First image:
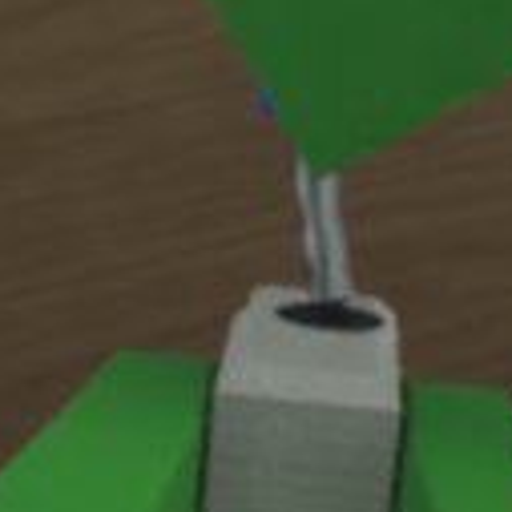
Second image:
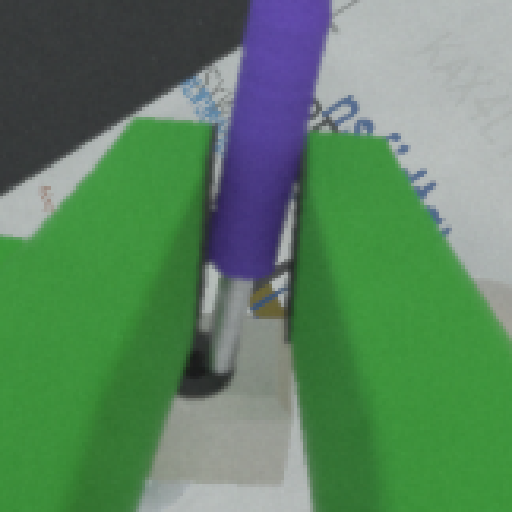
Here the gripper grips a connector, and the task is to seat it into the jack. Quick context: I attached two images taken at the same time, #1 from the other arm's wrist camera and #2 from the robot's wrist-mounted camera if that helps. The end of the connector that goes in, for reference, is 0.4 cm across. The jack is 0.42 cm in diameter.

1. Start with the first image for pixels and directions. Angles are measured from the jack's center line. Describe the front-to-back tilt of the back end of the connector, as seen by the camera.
Leaning away from the camera
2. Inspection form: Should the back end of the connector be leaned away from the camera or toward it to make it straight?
The back end should be leaned 6° toward the camera.
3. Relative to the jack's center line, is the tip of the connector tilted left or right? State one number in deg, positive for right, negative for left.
14
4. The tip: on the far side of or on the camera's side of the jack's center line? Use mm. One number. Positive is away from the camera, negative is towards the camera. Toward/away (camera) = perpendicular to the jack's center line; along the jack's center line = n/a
2.9
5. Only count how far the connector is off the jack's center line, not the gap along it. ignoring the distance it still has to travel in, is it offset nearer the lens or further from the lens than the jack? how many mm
further from the lens, 2.9 mm
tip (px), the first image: x=332, y=304
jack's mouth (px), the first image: x=330, y=317
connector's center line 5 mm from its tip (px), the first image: x=324, y=251
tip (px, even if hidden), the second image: x=218, y=363
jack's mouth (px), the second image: x=194, y=364
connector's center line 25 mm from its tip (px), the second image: x=250, y=209
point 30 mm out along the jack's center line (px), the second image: x=199, y=222
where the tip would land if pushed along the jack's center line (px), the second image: x=218, y=366
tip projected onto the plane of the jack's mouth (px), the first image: x=331, y=309
